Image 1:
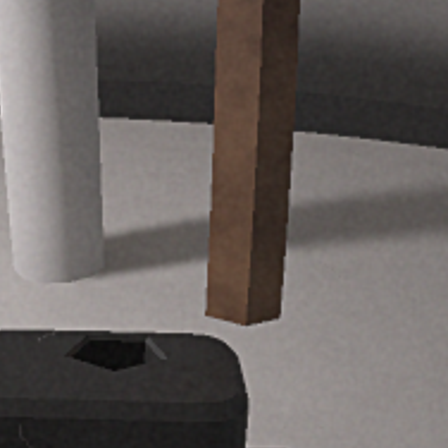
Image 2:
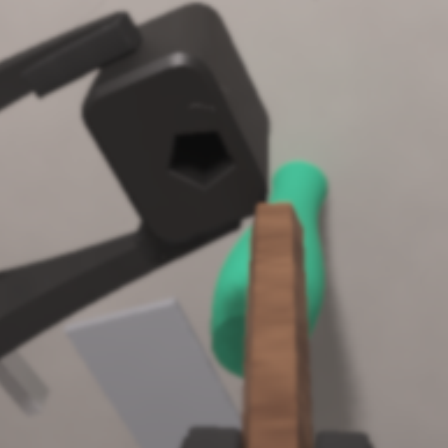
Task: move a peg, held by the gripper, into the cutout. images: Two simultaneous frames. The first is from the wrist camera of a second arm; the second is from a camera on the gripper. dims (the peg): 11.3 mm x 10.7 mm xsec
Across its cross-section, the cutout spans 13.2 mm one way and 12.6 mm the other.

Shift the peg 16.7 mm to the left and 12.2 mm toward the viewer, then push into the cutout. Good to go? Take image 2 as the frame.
Yes. It's already straight, so go ahead.
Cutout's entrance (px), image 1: [116, 350]
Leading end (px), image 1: [241, 313]
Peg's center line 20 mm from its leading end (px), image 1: [249, 182]
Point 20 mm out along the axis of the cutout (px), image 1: [118, 212]
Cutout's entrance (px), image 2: [200, 158]
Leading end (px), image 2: [276, 222]
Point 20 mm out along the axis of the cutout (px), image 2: [192, 204]
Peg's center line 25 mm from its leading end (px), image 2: [276, 288]
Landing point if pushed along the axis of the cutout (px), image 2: [276, 215]
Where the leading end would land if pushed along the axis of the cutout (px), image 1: [240, 333]
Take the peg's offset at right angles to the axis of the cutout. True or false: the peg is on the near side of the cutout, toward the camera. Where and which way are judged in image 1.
False
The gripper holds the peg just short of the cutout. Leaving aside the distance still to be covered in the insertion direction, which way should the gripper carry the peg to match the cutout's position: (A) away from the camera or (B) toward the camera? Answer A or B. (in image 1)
B
